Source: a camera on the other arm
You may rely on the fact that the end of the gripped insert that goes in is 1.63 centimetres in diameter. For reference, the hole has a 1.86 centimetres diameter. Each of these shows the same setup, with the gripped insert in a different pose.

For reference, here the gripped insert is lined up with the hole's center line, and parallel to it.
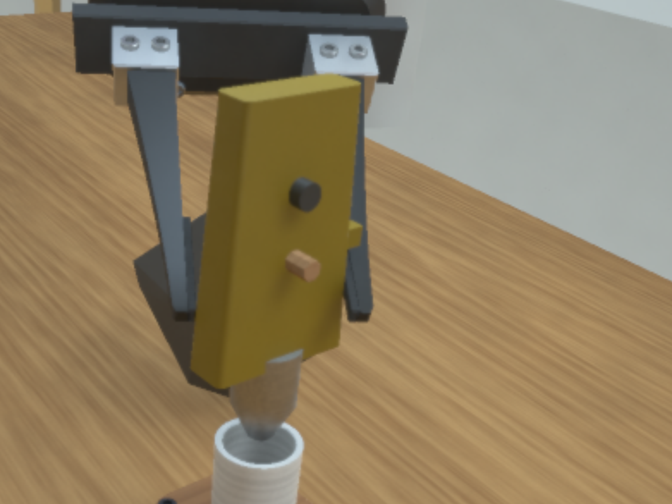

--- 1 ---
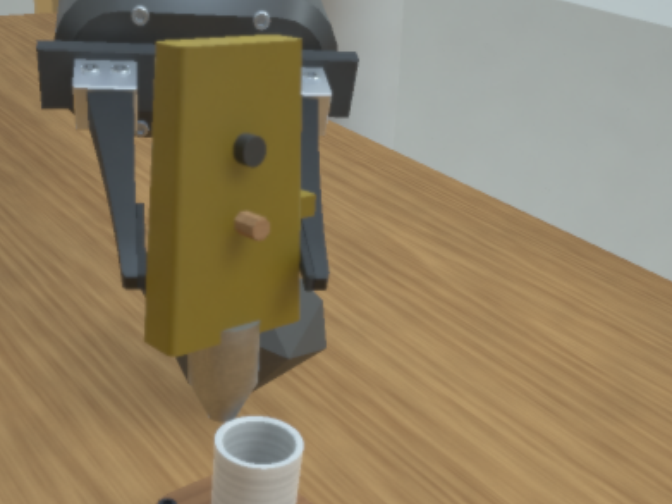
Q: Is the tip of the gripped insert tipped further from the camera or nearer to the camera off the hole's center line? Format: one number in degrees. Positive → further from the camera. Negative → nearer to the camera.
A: -5.7
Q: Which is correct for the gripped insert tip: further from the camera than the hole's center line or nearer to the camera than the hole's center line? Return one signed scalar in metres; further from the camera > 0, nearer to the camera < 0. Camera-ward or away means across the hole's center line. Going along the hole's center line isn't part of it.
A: -0.0040

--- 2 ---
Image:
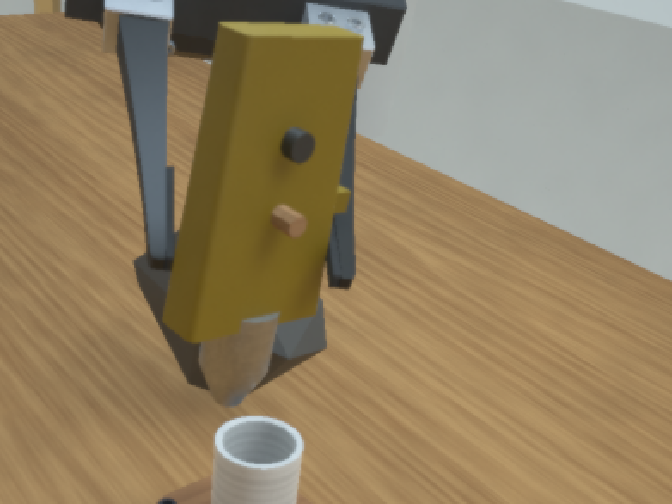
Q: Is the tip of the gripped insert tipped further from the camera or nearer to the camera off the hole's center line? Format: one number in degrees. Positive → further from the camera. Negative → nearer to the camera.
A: -1.3
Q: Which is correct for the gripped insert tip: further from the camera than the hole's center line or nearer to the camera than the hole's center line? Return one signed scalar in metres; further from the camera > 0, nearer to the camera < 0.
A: -0.0018

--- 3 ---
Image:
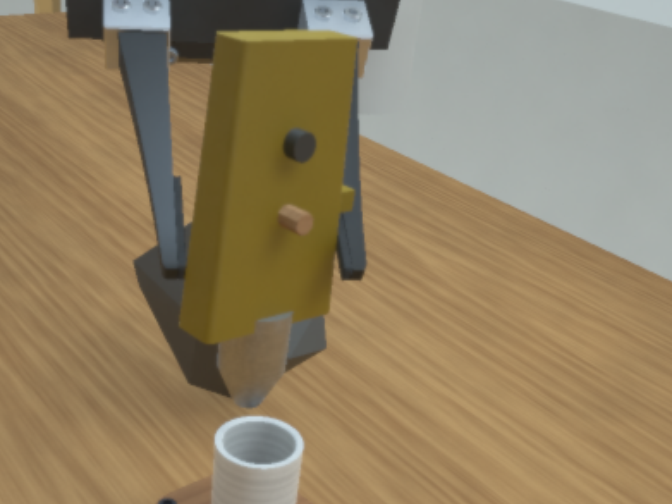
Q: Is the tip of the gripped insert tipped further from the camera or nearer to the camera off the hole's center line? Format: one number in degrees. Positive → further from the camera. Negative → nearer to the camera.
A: -3.5
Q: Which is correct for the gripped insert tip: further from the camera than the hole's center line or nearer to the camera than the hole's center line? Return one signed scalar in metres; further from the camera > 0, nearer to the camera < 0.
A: 0.0016
